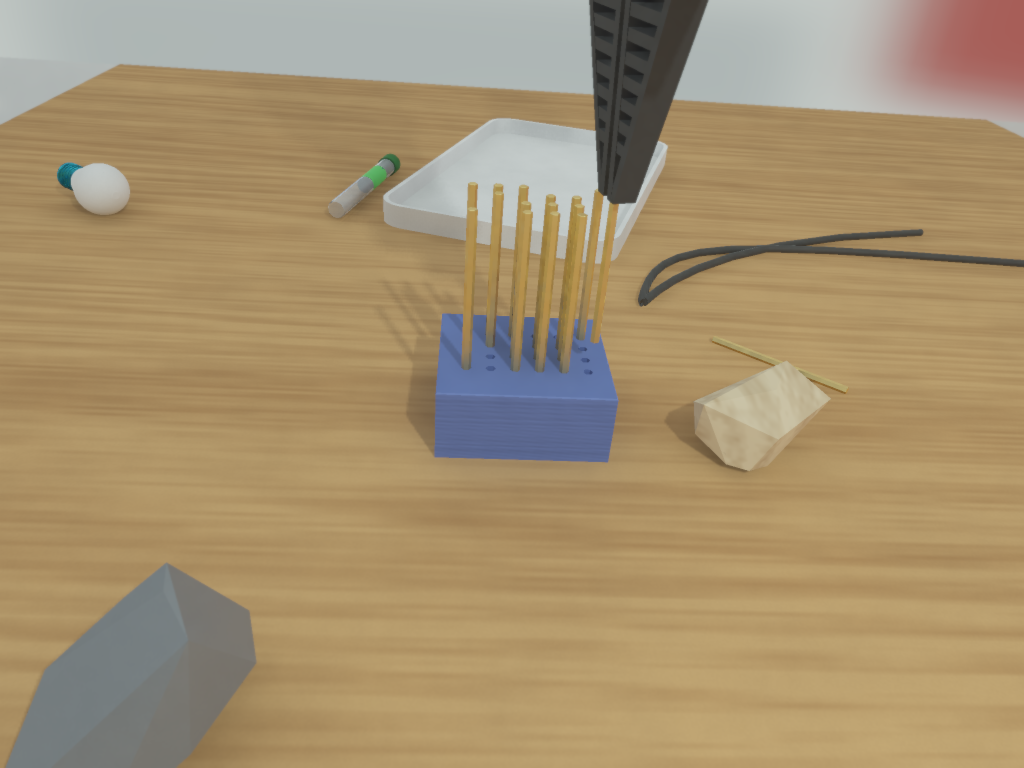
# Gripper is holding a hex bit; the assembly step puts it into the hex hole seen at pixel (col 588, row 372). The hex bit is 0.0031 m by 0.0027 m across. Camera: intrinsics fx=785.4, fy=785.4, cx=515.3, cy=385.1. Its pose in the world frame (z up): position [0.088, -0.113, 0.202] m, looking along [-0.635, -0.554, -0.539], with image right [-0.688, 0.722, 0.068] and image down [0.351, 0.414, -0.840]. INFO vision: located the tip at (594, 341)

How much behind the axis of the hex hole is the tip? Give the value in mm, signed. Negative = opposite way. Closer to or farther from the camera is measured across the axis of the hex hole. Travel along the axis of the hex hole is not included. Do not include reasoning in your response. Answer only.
4.0

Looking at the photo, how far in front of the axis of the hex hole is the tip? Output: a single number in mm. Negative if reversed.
-4.0

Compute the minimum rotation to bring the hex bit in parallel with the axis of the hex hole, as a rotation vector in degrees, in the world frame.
[0, 0, 0]

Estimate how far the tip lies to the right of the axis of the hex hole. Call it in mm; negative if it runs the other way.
0.8

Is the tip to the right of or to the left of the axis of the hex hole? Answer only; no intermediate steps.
Right

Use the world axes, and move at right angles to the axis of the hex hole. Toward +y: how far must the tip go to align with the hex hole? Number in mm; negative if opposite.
1.7
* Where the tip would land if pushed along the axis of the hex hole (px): (591, 366)
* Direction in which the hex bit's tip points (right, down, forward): [-0.07, 0.84, 0.53]

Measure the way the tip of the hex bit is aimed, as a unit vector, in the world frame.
[0.01, 0.00, -1.00]

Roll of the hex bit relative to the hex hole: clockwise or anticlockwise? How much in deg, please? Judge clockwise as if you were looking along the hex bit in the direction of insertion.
Can't tell exactly from this view: probably between 25° clockwise and 22° anticlockwise. I'd look again from closer, or from another side.
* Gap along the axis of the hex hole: 9.3 mm
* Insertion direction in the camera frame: [-0.07, 0.84, 0.54]
